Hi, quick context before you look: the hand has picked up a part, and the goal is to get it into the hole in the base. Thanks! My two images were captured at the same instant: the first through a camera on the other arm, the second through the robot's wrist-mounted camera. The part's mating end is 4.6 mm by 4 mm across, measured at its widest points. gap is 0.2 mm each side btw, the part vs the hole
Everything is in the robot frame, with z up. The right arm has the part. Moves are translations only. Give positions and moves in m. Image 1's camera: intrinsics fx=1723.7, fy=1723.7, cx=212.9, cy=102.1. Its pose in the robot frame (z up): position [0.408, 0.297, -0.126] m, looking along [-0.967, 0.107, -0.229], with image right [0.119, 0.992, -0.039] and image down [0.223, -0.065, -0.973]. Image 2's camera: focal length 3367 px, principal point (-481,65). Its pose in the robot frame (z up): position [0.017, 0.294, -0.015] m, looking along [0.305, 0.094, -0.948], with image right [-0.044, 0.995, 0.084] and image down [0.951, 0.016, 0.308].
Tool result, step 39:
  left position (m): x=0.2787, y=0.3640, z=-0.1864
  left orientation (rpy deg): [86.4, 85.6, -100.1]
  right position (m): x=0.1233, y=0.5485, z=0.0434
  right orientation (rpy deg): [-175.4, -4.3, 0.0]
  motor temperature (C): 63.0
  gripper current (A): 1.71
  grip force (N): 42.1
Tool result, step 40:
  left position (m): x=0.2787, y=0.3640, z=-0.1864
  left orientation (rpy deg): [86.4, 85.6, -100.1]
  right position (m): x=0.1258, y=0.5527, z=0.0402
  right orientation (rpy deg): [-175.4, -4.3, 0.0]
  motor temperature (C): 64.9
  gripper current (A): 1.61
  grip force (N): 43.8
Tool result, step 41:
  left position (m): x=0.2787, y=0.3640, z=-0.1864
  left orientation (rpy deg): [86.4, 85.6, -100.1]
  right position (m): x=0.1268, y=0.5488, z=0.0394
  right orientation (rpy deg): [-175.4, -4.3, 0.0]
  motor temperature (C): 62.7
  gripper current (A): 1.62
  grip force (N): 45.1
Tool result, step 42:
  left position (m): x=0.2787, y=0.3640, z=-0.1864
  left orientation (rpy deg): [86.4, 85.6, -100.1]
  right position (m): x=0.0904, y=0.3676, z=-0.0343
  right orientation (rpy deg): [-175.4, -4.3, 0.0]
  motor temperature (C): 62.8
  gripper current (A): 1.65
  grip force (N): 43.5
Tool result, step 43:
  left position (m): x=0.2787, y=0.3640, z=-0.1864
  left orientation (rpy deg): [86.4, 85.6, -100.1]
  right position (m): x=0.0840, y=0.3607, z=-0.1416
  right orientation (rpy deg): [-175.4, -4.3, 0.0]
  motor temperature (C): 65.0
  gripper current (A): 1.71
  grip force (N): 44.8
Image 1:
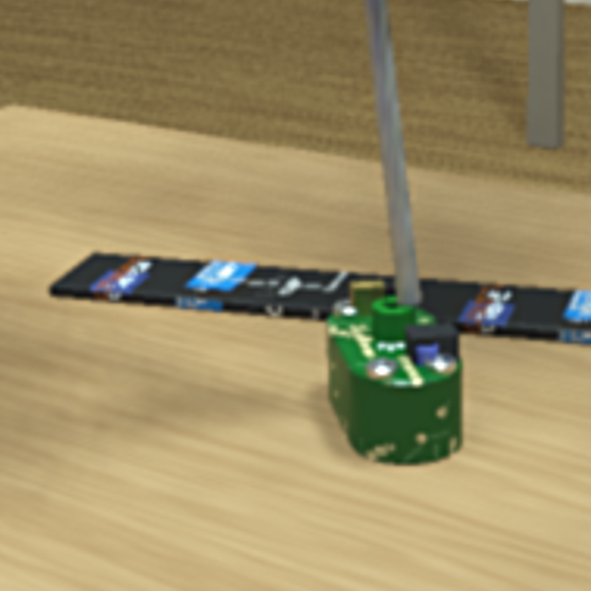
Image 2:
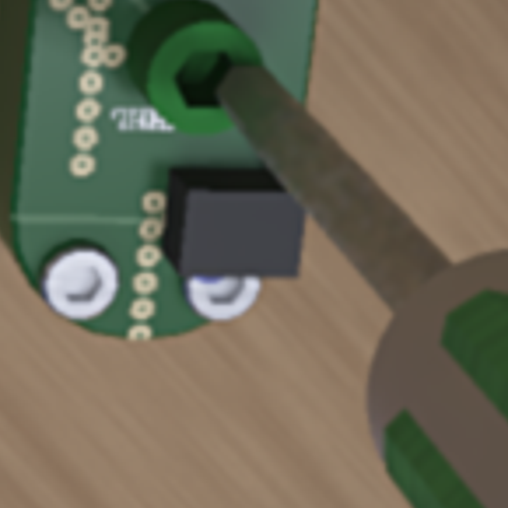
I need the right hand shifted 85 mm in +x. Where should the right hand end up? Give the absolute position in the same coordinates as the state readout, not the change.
x=0.1690, y=0.3607, z=-0.1416
